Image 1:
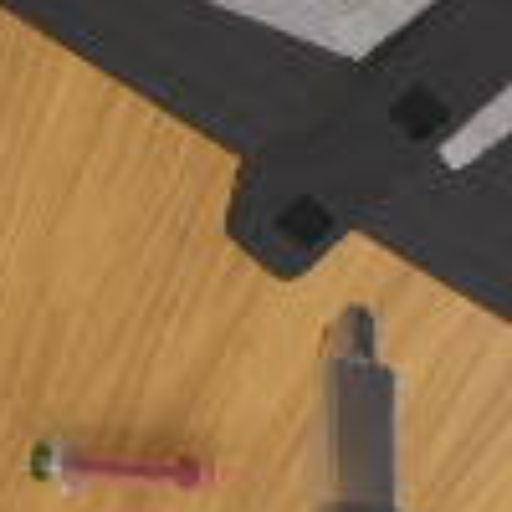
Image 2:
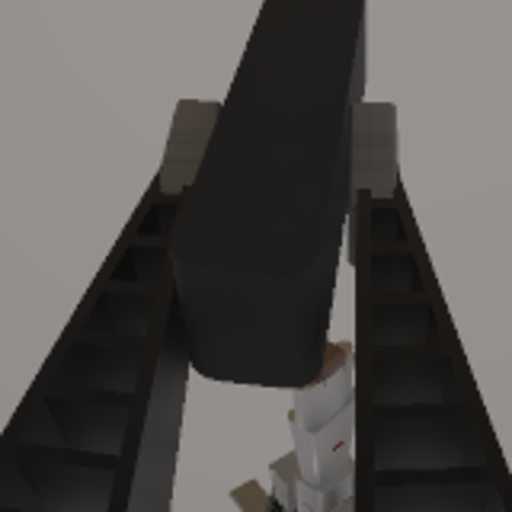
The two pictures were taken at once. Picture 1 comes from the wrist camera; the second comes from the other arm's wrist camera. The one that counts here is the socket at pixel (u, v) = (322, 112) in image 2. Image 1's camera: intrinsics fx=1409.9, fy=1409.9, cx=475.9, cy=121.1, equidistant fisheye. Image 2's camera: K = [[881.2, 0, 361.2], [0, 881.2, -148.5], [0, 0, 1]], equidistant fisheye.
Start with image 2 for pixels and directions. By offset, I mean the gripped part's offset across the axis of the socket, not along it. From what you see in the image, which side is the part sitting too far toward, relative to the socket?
The left

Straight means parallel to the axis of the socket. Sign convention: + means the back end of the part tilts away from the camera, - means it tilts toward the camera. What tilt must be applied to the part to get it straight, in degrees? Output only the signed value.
+2.7

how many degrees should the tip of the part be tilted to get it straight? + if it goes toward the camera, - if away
+2.7°

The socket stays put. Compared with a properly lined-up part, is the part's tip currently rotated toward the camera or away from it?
The tip is rotated 2.7° away from the camera.

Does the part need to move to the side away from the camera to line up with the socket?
Yes

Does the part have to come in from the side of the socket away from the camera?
No

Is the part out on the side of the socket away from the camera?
No
